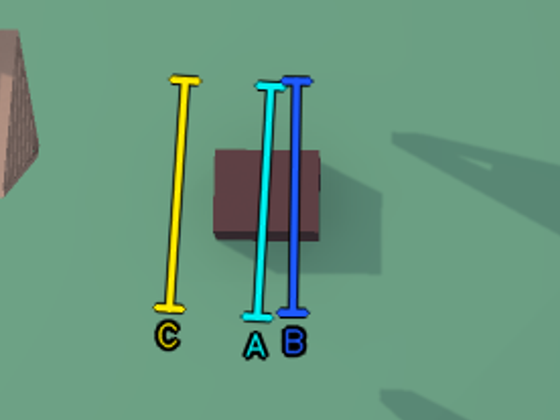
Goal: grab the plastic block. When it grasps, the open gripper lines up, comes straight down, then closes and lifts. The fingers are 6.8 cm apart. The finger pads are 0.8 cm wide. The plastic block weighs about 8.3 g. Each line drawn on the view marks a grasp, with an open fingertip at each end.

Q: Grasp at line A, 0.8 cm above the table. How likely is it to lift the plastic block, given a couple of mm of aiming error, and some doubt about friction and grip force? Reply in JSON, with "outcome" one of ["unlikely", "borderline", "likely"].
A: {"outcome": "likely"}
